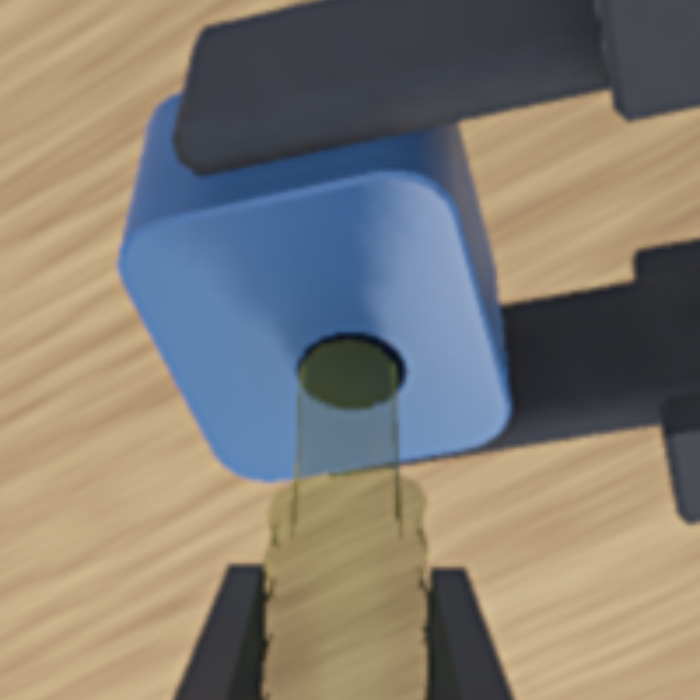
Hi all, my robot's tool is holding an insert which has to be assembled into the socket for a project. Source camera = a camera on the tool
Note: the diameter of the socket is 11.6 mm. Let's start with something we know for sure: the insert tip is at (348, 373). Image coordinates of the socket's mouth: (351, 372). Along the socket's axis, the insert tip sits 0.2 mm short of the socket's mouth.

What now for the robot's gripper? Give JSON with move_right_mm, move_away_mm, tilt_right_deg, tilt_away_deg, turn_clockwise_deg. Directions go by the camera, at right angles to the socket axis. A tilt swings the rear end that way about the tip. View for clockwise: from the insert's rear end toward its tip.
{"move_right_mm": 0.4, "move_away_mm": 0.0, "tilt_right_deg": 0, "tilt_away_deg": 0, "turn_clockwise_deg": 0}
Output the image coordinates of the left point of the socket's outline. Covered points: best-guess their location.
(298, 371)
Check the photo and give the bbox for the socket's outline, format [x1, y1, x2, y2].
[298, 333, 404, 409]
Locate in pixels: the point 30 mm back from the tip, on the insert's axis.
(345, 603)
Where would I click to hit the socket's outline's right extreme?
(404, 373)
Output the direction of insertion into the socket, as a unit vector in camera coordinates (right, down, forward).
[0.01, -0.71, 0.71]
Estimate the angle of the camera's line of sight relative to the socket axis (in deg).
45 degrees
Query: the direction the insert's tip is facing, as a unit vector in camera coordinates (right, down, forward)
[0.00, -0.71, 0.71]
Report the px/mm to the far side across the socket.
6.5
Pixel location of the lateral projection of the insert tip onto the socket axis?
(351, 373)
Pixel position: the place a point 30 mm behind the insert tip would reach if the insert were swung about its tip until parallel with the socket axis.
(343, 603)
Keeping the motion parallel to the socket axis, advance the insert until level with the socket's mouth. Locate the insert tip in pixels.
(348, 372)
